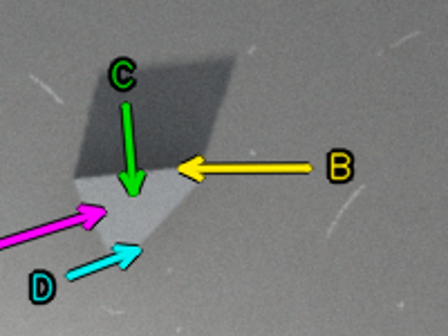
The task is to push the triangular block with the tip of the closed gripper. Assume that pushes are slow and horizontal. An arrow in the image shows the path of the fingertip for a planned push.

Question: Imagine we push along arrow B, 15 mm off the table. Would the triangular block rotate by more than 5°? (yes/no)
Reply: yes
